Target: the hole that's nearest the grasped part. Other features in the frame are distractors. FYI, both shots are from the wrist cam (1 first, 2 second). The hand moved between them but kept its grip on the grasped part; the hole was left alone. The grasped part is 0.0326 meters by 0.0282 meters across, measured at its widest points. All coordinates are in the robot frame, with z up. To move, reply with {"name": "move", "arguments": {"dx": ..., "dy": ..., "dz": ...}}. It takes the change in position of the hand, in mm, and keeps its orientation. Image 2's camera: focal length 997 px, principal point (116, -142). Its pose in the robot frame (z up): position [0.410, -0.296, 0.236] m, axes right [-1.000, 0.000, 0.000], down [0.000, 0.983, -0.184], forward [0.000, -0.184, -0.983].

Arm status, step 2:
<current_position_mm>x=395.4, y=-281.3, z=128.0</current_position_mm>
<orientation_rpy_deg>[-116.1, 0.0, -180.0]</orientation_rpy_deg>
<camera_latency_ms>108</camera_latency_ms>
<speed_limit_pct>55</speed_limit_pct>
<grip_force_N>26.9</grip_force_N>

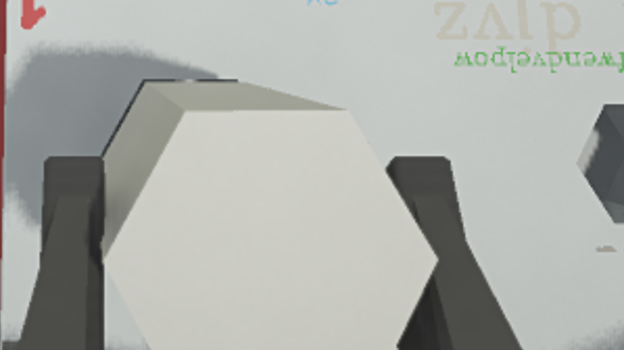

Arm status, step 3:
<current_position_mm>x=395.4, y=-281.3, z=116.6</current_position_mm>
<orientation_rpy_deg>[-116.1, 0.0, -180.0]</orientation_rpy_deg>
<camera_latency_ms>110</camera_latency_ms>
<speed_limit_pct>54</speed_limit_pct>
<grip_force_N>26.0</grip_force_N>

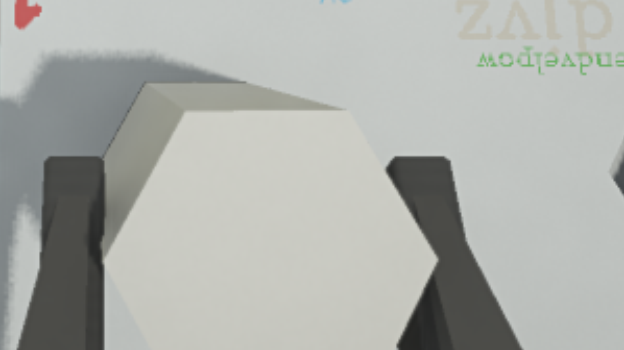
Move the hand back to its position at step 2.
{"name": "move", "arguments": {"dx": 0.0, "dy": 0.0, "dz": 11.4}}
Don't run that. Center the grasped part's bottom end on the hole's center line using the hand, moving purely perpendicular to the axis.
{"name": "move", "arguments": {"dx": 0.0, "dy": 0.0, "dz": 0.0}}
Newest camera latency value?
110 ms
